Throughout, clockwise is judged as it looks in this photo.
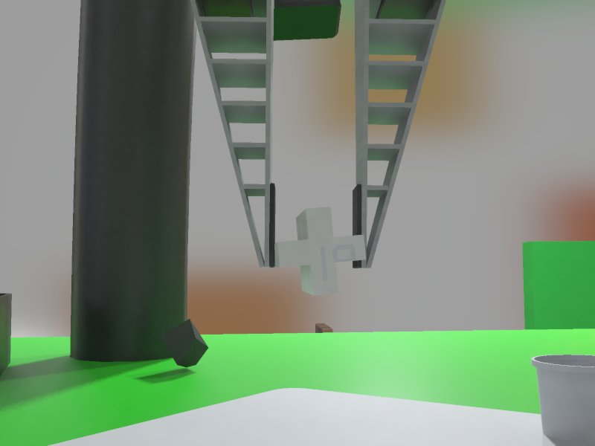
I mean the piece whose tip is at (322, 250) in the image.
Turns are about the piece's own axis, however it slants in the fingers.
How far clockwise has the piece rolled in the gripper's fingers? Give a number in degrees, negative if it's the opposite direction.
-6
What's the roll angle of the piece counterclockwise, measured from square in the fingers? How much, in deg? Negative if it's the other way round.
+6
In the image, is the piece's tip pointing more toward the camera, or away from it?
toward
